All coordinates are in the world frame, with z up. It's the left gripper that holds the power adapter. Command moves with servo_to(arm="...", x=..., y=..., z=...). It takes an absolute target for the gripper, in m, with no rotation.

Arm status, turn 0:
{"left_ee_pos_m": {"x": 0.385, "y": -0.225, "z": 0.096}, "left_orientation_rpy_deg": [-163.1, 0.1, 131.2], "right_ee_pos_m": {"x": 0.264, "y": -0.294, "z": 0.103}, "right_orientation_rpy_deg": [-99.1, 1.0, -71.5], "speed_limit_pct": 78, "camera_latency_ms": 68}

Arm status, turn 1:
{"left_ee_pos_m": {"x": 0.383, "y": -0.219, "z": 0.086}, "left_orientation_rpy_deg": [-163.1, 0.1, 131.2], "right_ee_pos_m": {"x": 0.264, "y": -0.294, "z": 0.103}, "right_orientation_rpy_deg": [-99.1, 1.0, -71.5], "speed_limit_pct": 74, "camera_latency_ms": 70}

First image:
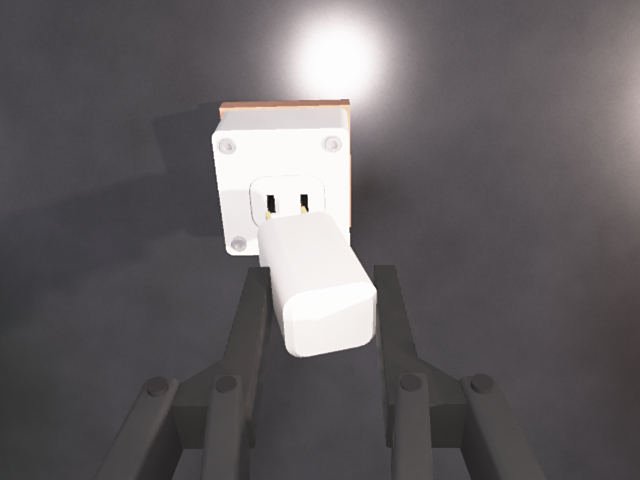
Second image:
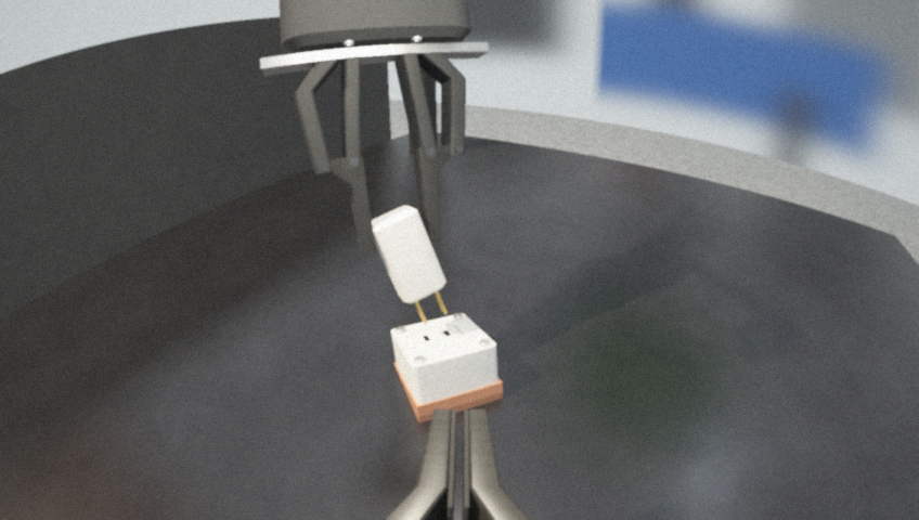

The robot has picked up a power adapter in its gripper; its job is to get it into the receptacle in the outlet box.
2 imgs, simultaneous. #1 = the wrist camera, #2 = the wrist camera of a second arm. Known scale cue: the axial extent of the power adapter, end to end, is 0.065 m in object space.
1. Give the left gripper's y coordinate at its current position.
-0.219
